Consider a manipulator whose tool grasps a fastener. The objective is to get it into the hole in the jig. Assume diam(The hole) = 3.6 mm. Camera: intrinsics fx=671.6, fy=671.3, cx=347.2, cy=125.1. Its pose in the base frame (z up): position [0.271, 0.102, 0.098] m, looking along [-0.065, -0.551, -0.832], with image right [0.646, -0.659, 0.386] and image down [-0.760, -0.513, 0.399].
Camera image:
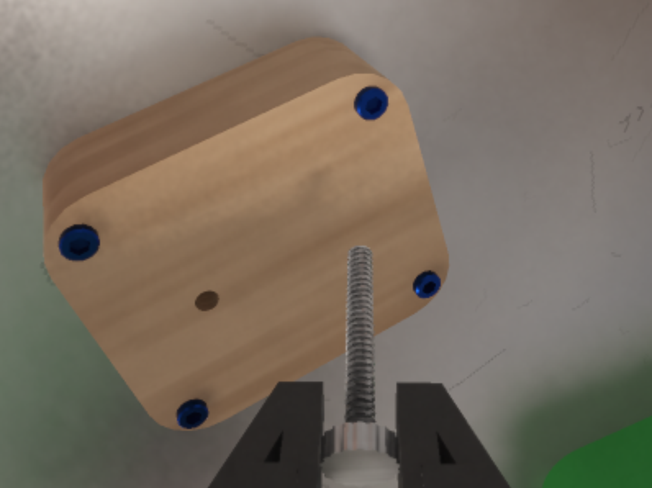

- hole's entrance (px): (207, 300)
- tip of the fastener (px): (360, 252)
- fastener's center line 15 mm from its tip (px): (360, 367)
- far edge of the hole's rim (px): (211, 309)
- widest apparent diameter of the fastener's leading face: 24 px
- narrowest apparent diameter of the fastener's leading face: 16 px
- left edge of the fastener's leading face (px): (348, 254)
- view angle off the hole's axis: 40°
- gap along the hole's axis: 21 mm
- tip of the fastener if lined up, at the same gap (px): (243, 406)
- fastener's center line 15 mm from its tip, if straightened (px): (420, 336)
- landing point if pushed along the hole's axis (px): (302, 172)

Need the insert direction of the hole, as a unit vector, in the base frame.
[0.00, 0.00, -1.00]

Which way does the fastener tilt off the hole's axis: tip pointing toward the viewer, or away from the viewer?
toward

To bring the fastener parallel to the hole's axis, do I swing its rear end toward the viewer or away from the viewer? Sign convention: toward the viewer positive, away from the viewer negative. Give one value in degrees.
5

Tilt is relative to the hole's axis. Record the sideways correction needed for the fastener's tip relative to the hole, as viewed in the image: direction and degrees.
Left, 26°

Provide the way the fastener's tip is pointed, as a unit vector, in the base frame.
[0.43, -0.13, -0.89]

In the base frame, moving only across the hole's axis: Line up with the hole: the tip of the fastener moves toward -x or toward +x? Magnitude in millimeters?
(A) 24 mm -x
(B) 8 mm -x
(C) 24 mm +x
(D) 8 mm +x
A

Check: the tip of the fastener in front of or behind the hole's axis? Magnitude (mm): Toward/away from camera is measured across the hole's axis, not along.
13 mm in front

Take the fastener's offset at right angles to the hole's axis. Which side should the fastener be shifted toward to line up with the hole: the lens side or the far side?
the far side
